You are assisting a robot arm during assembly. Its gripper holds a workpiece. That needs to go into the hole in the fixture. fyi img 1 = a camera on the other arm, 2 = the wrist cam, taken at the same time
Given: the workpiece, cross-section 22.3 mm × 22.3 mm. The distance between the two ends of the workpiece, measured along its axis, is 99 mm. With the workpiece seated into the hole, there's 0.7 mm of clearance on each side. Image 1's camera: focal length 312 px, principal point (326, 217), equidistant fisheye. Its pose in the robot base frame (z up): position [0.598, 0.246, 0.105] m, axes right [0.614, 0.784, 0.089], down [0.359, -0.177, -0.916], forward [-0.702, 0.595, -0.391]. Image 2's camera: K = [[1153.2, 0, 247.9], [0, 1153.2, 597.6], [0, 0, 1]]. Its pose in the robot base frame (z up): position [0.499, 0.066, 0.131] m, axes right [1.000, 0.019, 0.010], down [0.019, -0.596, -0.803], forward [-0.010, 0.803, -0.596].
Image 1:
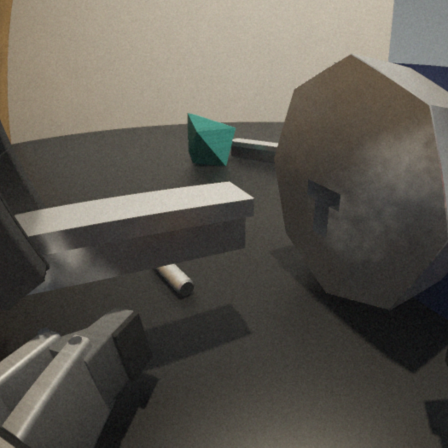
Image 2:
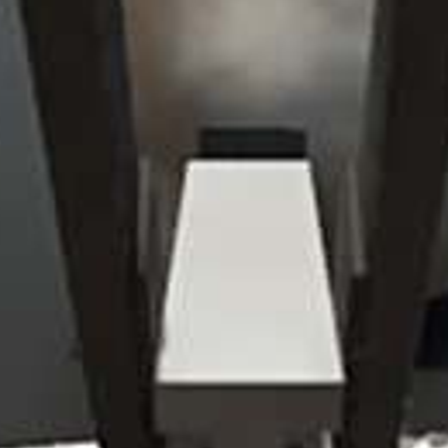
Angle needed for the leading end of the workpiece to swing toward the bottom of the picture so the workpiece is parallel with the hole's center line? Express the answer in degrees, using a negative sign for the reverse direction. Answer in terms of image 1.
-1
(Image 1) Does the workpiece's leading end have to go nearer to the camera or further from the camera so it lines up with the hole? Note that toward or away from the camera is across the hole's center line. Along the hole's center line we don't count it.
further
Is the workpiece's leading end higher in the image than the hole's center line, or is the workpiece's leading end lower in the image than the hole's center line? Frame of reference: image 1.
higher
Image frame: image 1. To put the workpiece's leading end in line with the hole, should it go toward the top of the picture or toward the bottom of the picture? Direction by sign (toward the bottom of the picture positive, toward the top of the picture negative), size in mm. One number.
4
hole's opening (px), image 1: (321, 211)
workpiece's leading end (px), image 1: (240, 217)
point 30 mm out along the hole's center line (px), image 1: (262, 223)
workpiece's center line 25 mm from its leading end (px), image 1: (178, 228)
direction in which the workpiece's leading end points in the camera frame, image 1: [0.77, -0.16, 0.62]
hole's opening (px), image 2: (251, 182)
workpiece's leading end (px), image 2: (248, 221)
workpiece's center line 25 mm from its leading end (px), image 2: (248, 264)
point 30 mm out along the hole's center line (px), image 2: (249, 228)
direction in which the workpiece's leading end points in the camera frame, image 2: [0.00, -0.57, 0.82]
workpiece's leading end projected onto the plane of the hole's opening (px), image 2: (251, 161)
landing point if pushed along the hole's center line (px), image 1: (322, 201)
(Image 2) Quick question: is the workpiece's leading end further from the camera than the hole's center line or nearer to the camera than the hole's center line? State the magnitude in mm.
5 mm nearer
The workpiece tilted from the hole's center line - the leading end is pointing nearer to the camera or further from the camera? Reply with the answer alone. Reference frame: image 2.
further
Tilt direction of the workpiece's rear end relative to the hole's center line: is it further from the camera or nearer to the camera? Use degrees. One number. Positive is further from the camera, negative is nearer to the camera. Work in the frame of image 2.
-2
